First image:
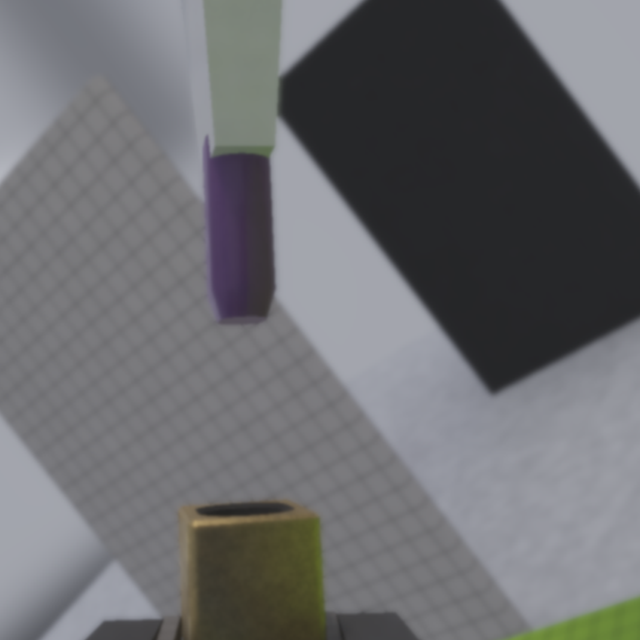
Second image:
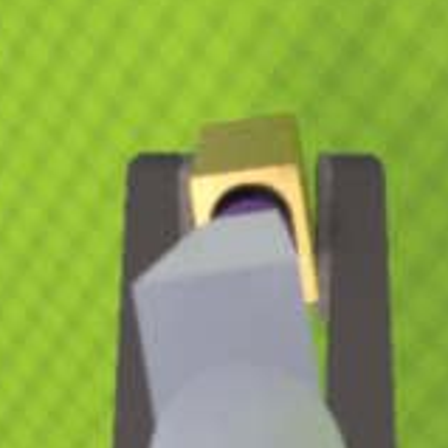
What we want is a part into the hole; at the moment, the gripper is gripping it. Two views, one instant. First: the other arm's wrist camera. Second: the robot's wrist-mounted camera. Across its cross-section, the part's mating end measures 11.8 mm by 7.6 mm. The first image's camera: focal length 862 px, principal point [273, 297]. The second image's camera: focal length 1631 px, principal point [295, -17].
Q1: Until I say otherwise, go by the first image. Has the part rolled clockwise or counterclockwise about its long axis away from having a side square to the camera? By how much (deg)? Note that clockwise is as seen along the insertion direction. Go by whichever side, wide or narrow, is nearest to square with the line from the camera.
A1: counterclockwise, 7 deg
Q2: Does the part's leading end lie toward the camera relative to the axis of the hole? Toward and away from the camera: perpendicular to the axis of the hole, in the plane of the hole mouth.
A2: no
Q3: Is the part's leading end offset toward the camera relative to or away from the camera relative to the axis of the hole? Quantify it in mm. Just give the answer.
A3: away, 5.2 mm
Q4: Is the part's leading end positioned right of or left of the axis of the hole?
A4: right
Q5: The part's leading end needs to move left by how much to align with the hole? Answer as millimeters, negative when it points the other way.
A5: 0.7
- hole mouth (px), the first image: [243, 508]
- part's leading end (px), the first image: [242, 321]
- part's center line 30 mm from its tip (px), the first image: [232, 73]
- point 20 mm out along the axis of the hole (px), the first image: [236, 321]
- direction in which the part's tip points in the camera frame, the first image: [0.04, 0.99, -0.14]
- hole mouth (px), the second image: [254, 240]
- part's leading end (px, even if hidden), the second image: [256, 247]
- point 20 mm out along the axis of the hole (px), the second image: [251, 294]
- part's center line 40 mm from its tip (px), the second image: [251, 389]
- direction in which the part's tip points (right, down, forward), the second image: [-0.01, -0.12, 0.99]
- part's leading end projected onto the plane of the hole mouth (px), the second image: [258, 196]
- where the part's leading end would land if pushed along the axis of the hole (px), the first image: [250, 503]
